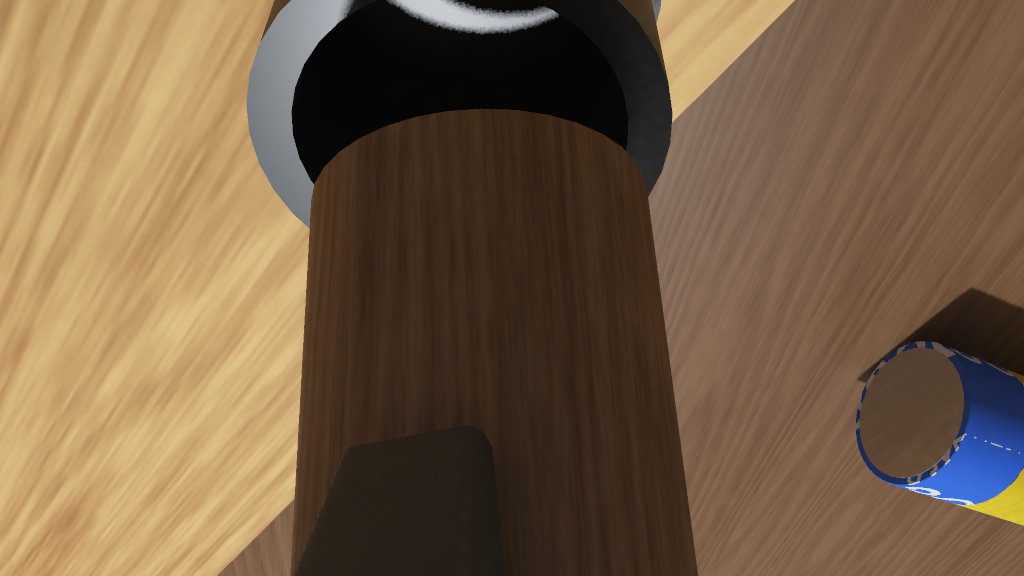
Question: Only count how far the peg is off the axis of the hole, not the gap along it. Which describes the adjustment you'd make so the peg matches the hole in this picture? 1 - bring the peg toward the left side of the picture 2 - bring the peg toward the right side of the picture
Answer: 1

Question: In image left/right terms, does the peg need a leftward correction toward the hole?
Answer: Yes

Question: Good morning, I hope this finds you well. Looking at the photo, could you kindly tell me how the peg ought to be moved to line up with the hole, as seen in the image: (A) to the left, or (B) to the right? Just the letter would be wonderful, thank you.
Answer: A

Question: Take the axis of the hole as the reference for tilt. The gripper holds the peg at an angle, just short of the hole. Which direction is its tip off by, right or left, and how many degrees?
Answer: Left, 4 degrees

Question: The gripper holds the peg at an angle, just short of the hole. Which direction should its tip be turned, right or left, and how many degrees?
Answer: Right, 4 degrees

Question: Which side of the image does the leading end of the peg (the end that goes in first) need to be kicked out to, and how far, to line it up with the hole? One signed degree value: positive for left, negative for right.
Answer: -4°

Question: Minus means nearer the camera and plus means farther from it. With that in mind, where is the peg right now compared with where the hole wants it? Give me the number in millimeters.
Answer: +1.7 mm

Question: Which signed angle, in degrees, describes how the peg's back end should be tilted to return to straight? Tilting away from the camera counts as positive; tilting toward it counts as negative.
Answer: -17°
